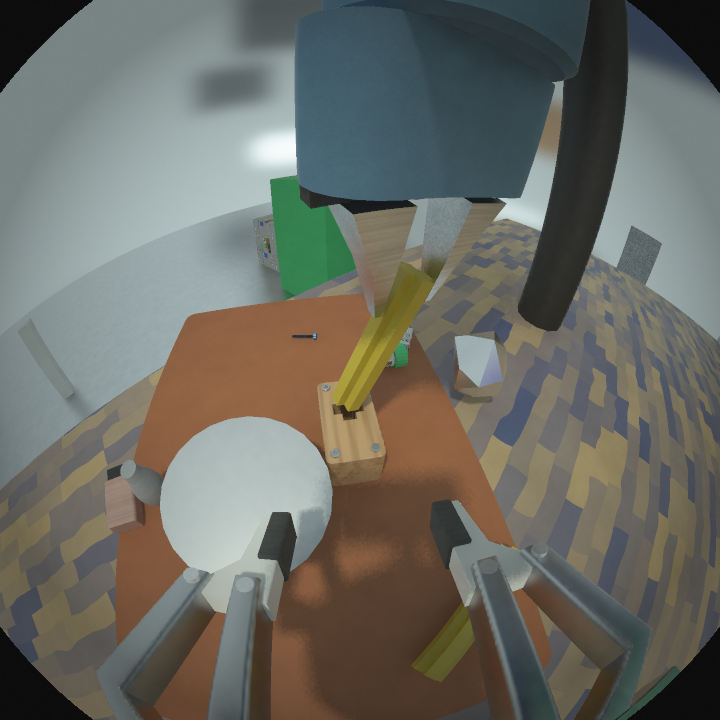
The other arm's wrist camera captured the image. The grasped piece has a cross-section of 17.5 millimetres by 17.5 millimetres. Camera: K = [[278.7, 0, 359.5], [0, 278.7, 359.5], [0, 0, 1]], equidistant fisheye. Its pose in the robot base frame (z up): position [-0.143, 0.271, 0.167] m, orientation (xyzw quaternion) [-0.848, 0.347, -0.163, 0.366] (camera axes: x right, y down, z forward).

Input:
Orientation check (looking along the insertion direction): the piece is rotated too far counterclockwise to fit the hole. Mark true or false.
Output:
True

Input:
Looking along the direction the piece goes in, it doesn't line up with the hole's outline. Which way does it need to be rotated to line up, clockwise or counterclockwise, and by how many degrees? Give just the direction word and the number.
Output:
clockwise 18

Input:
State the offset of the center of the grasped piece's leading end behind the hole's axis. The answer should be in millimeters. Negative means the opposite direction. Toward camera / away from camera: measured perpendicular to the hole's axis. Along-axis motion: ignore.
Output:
0.8

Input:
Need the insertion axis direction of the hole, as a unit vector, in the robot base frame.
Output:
[0.00, 0.00, -1.00]

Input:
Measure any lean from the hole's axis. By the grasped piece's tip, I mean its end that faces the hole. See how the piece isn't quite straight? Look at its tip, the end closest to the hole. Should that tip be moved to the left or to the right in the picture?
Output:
Right

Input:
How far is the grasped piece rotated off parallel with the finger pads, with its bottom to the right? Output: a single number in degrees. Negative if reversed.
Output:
-24

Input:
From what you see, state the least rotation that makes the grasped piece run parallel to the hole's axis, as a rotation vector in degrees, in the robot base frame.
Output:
[-12, -18, 0]

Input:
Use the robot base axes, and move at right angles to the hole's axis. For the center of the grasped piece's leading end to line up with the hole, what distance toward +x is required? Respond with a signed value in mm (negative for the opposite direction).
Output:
-0.1

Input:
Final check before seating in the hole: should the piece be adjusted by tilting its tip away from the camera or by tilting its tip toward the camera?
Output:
It should be adjusted by tilting its tip 3° away from the camera.

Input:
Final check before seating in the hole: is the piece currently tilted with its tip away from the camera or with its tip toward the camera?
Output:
It is tilted with its tip 3° toward the camera.

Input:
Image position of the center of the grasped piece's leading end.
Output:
(346, 399)

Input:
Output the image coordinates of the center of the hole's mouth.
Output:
(348, 407)

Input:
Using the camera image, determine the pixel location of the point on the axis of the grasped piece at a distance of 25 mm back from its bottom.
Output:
(363, 369)

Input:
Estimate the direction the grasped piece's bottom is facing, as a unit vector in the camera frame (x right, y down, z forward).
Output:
[-0.38, 0.72, 0.57]

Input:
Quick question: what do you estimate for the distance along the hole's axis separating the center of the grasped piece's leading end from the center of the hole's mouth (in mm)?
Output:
6.8

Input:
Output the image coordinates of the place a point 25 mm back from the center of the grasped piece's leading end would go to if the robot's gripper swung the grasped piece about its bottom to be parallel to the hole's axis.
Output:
(346, 368)

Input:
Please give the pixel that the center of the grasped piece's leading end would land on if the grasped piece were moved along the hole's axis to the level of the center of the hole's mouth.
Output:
(346, 406)

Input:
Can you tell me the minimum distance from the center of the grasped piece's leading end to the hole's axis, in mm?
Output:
1.1
